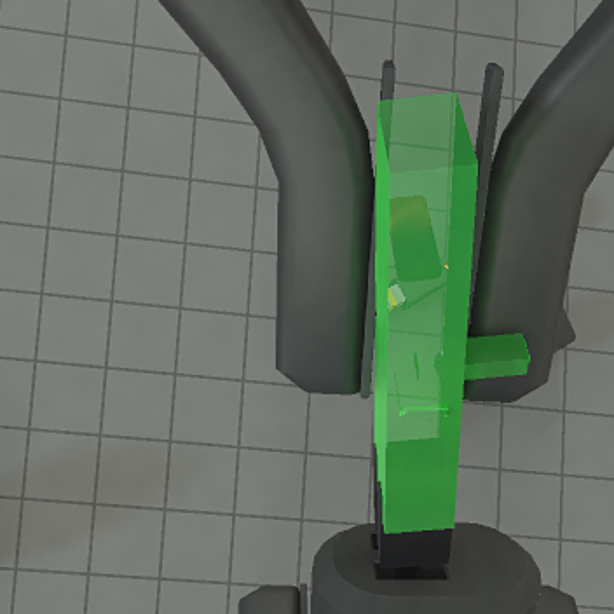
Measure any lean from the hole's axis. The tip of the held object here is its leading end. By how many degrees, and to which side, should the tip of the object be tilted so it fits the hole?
3° to the left
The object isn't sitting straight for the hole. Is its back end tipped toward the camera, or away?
Toward
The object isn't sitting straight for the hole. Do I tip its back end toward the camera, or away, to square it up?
Away
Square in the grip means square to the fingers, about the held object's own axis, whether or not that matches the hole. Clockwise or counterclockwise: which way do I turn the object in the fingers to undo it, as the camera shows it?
clockwise
